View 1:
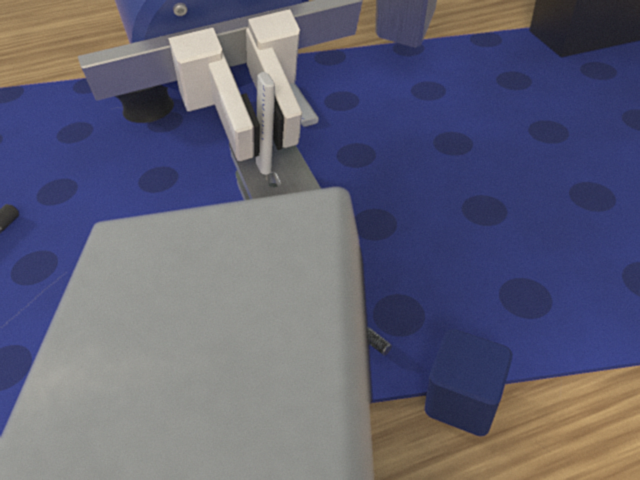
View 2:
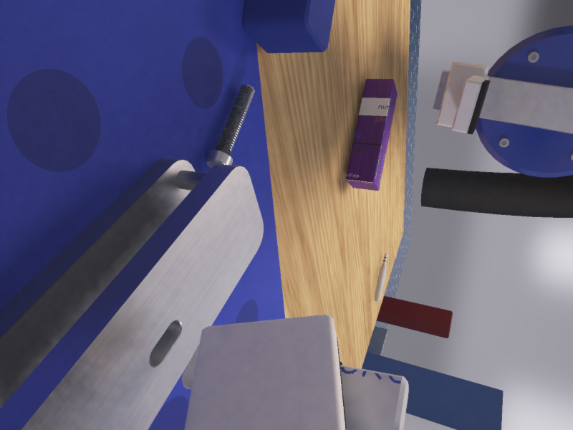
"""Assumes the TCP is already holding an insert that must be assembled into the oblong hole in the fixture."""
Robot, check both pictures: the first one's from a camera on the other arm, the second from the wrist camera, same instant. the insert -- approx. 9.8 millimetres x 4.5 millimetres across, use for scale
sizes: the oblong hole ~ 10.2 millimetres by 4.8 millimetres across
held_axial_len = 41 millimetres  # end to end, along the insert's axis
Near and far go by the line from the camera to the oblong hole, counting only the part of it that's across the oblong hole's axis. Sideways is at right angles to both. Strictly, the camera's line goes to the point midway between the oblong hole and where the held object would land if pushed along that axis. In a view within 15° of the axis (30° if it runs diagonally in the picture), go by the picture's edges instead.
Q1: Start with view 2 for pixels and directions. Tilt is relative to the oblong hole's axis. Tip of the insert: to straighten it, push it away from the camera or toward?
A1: Toward
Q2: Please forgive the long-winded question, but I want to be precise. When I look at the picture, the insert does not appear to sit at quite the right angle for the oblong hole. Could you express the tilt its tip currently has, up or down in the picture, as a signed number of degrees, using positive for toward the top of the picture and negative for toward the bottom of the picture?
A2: -6°
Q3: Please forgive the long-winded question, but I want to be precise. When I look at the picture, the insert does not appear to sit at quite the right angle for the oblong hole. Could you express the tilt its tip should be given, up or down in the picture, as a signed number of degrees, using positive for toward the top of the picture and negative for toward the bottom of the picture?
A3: +6°
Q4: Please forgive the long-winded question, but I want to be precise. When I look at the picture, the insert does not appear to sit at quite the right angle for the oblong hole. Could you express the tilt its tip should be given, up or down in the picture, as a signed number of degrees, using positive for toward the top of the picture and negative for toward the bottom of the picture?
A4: +6°
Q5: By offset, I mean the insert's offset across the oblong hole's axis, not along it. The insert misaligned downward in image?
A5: Yes
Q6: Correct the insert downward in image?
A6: No
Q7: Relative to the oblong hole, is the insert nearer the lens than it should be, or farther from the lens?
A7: Farther
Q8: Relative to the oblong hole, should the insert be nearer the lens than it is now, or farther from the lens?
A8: Nearer
